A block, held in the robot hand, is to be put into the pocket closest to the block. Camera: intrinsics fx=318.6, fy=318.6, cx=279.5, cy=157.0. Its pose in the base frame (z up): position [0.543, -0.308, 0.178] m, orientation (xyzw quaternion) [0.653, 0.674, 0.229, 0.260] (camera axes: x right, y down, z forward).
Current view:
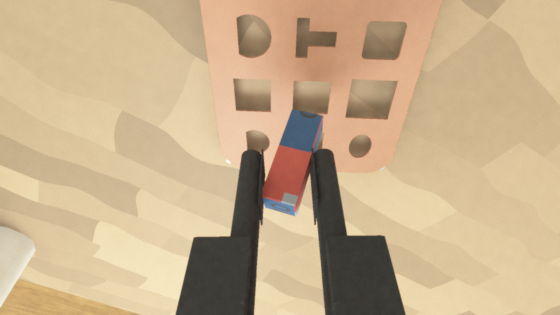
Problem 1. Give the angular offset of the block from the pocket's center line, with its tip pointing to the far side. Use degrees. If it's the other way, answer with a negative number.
-22
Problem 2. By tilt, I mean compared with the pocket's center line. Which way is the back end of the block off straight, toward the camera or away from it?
Away from the camera, by 22°.
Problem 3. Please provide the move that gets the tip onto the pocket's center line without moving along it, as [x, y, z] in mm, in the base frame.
[-1.1, 2.2, 0.0]
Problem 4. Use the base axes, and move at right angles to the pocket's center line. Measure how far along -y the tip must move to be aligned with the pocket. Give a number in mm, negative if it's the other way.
-2.2
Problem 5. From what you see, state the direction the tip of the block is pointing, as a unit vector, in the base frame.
[-0.39, 0.26, -0.89]
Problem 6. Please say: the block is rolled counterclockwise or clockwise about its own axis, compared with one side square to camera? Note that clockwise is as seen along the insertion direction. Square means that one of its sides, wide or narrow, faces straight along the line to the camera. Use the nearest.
counterclockwise
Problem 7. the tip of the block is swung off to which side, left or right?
right
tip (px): (307, 120)
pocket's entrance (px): (311, 98)
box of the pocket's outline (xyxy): [292, 80, 331, 114]
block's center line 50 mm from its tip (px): (279, 205)
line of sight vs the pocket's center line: 30°
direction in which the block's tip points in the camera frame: [0.31, -0.86, 0.41]
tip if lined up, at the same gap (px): (312, 119)
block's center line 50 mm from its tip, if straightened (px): (309, 186)
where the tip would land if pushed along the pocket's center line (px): (307, 99)
